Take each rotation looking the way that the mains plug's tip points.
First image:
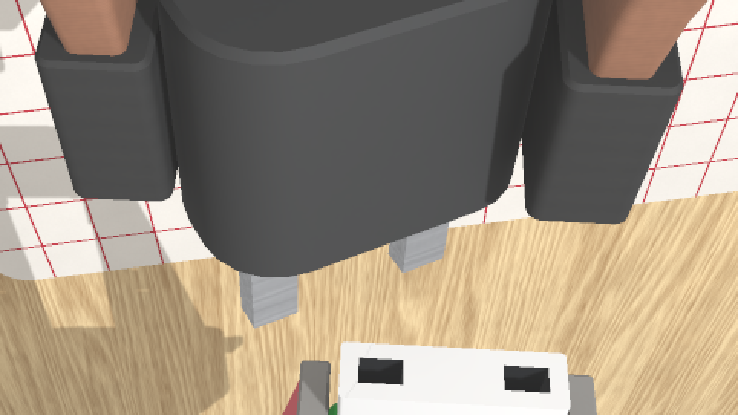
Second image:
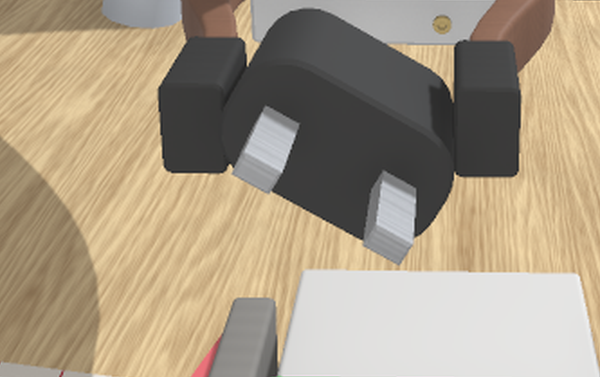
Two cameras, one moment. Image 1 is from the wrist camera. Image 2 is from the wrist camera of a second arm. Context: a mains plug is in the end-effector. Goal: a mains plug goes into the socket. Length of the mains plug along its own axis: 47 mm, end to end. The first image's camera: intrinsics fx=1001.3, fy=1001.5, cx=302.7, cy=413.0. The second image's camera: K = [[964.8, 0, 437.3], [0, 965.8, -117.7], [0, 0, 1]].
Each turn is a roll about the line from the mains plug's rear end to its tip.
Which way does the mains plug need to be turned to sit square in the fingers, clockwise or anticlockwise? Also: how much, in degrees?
Clockwise, 30°
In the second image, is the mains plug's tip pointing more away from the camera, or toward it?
Toward
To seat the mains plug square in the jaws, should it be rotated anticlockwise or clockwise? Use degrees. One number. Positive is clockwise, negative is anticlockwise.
+30
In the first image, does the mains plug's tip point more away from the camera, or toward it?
Away
